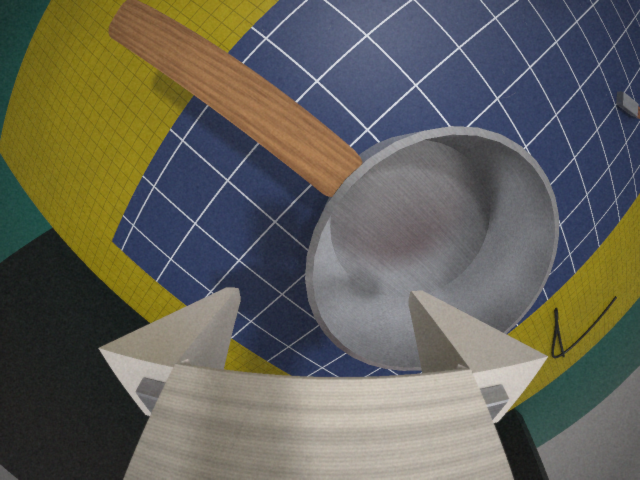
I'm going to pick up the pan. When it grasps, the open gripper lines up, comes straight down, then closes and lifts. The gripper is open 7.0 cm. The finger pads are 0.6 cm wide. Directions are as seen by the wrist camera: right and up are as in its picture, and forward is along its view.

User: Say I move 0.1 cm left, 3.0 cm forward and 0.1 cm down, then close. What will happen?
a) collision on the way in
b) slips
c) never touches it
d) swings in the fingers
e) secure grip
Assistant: d

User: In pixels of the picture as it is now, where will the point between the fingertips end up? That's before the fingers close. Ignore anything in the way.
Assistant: [321, 285]
